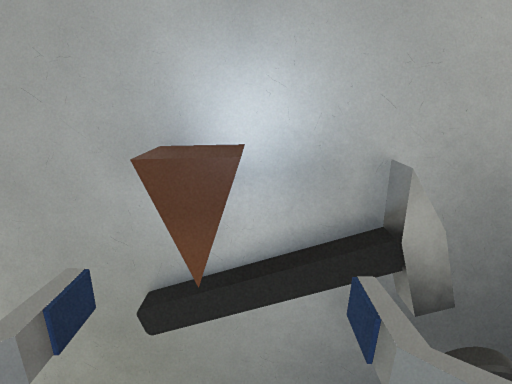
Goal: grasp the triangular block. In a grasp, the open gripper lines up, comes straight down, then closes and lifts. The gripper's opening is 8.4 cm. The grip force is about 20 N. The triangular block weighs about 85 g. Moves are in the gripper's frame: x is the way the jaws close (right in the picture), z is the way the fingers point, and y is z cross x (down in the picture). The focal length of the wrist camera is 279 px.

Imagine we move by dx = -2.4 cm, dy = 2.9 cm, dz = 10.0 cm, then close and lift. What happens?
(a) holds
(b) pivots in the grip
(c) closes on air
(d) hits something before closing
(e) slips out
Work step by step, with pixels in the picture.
Open fingertips: (145, 232) and (265, 235)
Their height above the table: 0.4 cm
Way in: clear.
The fingers overlap it by 4.1 cm from their tips.
Width at the pads: 1.4 cm
Once gripped, the pads press on it about 20° from head-on.
Weight: about 85 g
Center of mass: (198, 192), 3.6 cm horizontally from the middle of where it's gripped
The pads can hold that.
Answer: a

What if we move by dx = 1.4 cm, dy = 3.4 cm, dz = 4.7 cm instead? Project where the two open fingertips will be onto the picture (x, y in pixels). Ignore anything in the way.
(180, 287) and (339, 292)

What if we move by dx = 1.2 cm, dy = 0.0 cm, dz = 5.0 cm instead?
(174, 225) and (342, 230)
